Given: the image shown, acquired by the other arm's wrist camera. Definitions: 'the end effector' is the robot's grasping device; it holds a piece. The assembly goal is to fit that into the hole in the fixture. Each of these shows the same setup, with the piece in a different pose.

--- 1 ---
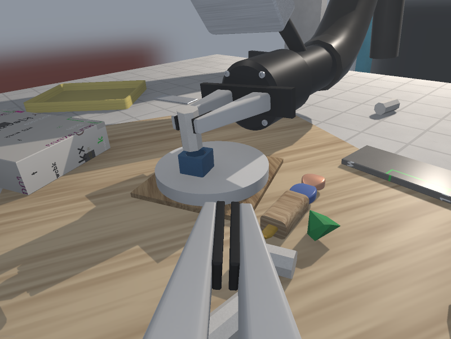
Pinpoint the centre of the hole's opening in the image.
(195, 151)
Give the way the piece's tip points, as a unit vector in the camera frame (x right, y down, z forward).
[0.07, 0.85, 0.52]

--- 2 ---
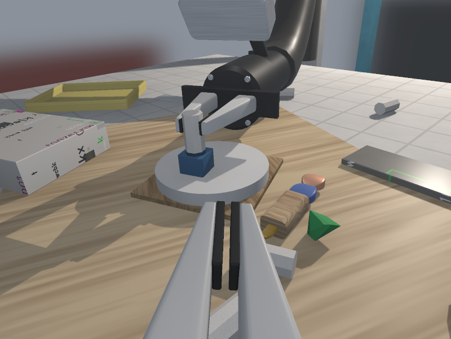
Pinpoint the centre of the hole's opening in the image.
(195, 151)
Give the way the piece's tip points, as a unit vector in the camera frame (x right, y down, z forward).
[0.04, 0.88, 0.46]

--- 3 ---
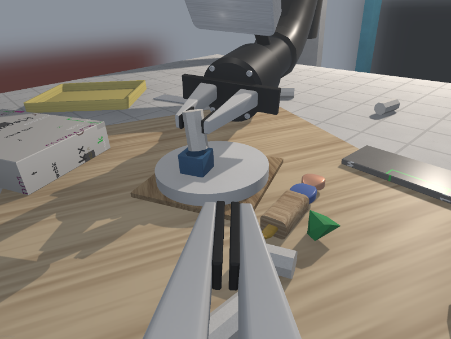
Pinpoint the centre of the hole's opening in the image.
(195, 151)
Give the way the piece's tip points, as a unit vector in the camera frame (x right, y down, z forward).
[0.13, 0.95, 0.29]

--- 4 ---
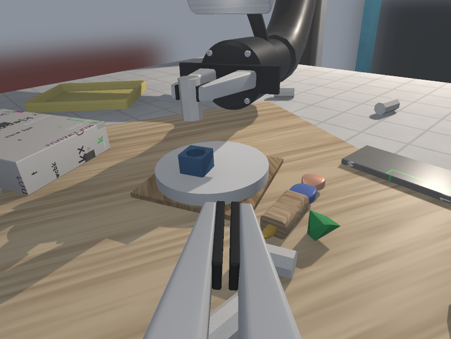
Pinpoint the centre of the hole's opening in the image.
(195, 151)
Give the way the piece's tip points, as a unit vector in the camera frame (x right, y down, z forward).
[0.05, 0.89, 0.46]

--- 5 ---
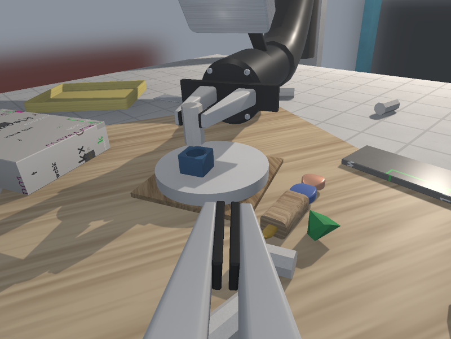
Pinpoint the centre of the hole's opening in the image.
(195, 151)
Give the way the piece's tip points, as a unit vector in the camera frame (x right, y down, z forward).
[0.04, 0.89, 0.46]

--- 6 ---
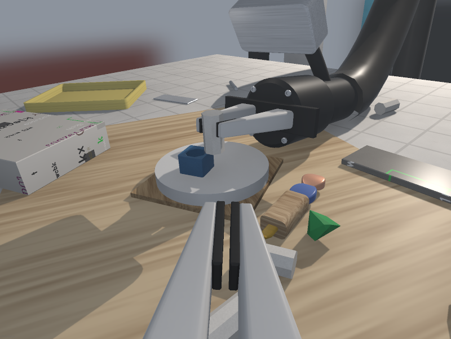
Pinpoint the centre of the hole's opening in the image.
(195, 151)
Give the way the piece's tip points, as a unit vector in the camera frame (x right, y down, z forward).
[0.04, 0.88, 0.46]

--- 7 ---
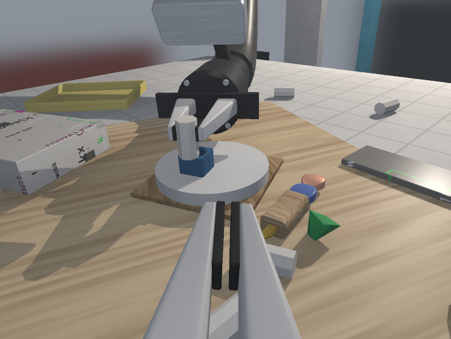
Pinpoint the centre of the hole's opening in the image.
(195, 151)
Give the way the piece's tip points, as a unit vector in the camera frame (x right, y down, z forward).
[0.02, 0.86, 0.50]

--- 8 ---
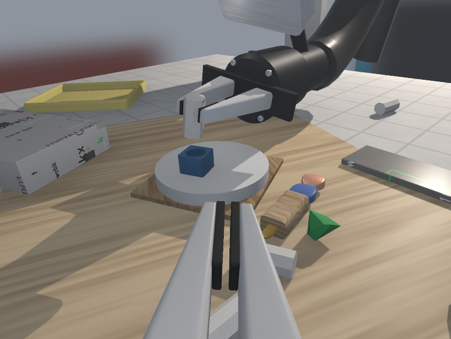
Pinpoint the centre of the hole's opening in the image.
(195, 151)
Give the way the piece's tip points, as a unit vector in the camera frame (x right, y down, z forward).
[-0.10, 0.84, 0.53]
